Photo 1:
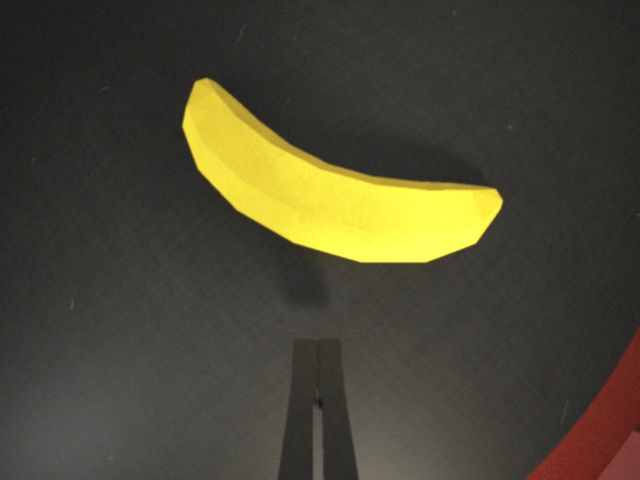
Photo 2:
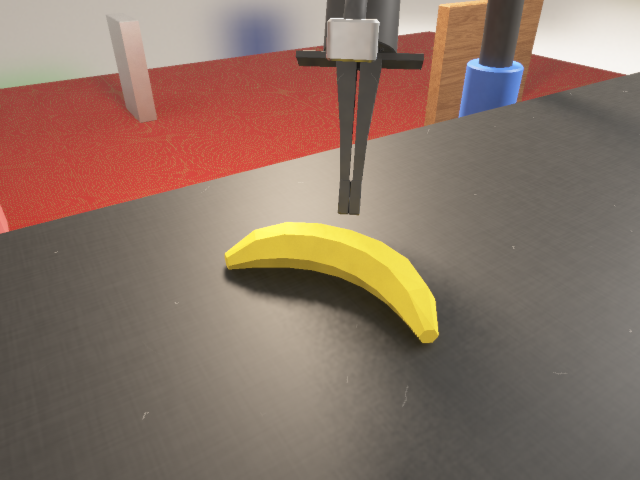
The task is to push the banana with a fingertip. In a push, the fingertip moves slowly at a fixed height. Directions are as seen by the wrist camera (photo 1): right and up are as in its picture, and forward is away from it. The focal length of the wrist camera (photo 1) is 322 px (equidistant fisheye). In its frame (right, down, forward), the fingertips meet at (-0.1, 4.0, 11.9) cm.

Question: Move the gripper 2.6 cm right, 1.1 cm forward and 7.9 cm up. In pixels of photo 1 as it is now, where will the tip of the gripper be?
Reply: (378, 146)

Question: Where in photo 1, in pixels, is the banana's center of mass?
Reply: (320, 182)

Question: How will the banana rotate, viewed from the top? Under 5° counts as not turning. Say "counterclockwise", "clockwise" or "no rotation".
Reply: counterclockwise
